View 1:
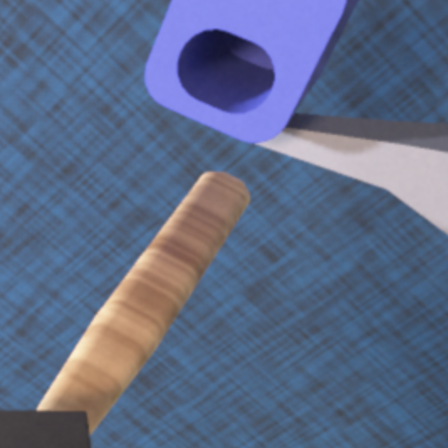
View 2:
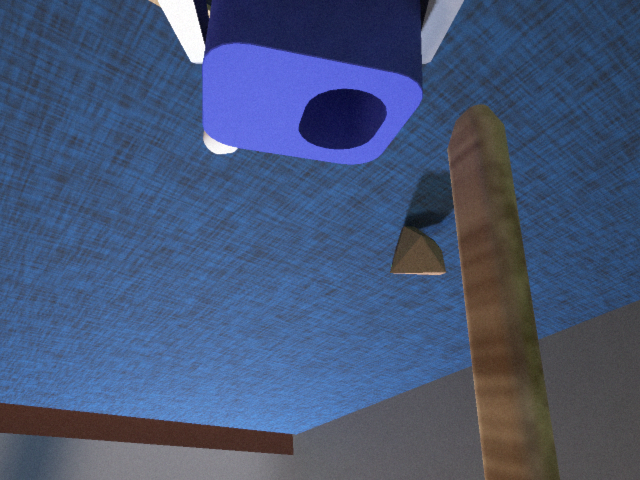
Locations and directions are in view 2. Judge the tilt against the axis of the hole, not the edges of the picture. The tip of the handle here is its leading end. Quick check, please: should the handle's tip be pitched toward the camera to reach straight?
No
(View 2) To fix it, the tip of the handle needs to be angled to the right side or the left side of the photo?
It needs to be angled to the right side.
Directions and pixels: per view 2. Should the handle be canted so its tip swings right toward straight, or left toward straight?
Right
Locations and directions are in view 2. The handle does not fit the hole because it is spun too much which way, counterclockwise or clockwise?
clockwise
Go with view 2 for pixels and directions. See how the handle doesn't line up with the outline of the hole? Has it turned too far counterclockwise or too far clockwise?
clockwise
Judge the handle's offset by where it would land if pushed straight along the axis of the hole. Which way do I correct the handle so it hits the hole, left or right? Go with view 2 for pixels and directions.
left
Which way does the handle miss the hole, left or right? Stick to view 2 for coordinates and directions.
right
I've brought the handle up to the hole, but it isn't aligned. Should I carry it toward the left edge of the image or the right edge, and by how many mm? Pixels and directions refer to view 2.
The left edge, 20.5 mm
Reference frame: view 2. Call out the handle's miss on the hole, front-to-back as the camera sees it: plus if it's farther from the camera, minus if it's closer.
-1.5 mm
